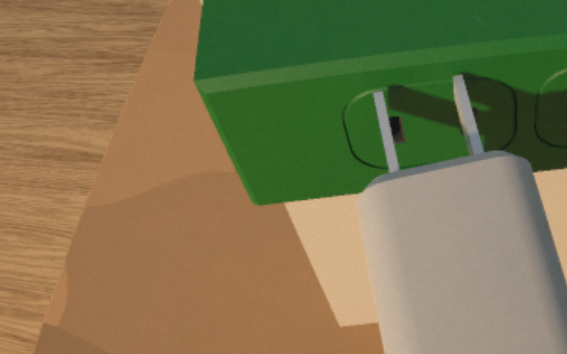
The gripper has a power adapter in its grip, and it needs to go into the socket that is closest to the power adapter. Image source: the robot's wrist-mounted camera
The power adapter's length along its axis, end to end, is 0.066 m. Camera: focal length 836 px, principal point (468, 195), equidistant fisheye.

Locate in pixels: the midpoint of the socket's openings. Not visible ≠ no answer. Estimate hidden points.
(431, 126)
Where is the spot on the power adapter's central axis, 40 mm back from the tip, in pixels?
(476, 327)
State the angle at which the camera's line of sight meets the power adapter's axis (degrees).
55°
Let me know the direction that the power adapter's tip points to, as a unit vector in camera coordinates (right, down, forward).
[-0.23, -0.86, 0.46]
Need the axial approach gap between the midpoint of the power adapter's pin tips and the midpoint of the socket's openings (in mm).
1.1 mm
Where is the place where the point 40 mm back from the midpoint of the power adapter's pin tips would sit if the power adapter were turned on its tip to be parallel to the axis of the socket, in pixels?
(444, 325)
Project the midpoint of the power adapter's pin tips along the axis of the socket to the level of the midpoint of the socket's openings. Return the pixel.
(418, 87)
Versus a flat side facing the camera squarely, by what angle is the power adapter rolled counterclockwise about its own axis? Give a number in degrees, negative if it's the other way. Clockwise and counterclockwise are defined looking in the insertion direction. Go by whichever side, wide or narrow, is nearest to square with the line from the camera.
-3
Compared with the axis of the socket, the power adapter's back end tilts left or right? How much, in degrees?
Right, 6°
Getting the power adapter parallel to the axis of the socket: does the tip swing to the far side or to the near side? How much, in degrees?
Far side, 4°
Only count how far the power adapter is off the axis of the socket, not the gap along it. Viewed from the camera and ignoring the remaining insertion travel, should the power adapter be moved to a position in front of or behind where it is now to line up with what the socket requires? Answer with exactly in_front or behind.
behind
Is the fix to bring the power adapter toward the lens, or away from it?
Away from the lens, 10.6 mm.
